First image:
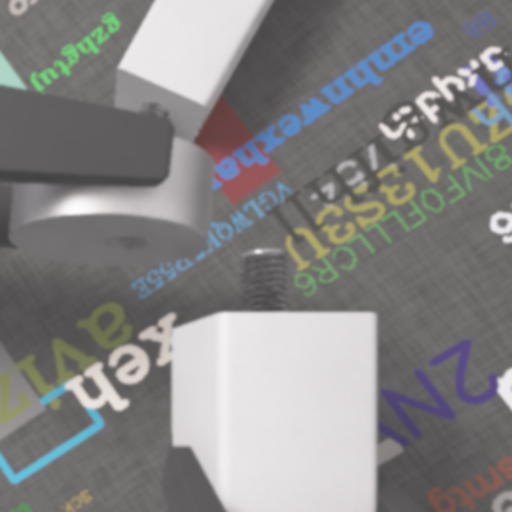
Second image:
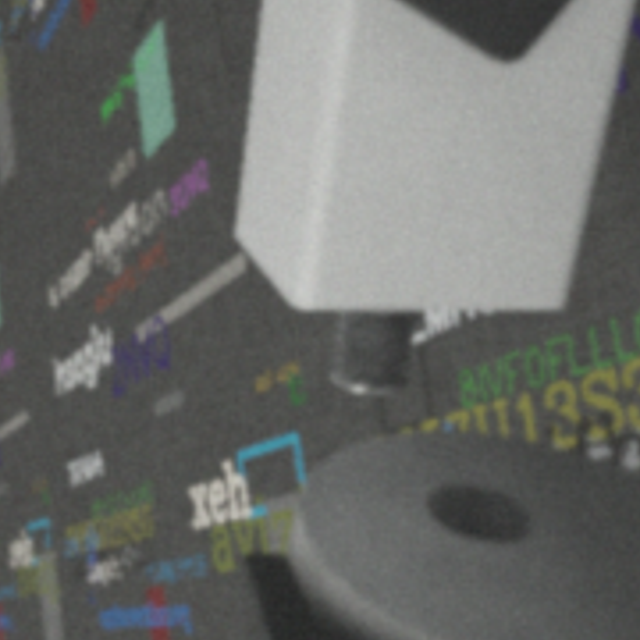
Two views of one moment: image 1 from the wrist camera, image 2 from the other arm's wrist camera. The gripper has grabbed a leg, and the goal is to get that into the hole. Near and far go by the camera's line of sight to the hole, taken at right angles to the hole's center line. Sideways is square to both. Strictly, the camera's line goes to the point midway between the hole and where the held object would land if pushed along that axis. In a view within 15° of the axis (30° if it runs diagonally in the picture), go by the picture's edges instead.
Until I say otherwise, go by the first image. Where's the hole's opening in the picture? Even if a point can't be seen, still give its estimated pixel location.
(126, 243)

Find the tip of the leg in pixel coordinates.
(263, 253)

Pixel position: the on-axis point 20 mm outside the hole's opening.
(118, 327)

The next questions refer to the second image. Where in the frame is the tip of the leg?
(367, 380)

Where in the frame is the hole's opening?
(480, 513)

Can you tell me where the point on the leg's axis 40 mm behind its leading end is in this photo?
(419, 71)

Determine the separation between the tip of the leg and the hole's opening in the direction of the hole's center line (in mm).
0.6 mm

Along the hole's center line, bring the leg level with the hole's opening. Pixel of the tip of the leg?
(366, 384)

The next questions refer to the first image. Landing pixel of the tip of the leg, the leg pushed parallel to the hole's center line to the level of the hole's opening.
(263, 251)

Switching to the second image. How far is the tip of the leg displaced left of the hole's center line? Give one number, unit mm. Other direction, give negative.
15.9

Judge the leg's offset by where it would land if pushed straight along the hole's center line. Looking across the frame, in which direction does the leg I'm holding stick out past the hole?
To the left.

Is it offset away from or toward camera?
Away

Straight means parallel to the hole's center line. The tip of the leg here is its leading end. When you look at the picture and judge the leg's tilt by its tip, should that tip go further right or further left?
The tip should go further left.

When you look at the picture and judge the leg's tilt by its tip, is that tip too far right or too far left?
The tip is too far right.

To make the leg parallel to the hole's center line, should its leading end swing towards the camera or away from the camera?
away

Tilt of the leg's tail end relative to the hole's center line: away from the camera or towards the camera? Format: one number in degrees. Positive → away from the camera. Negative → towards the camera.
5
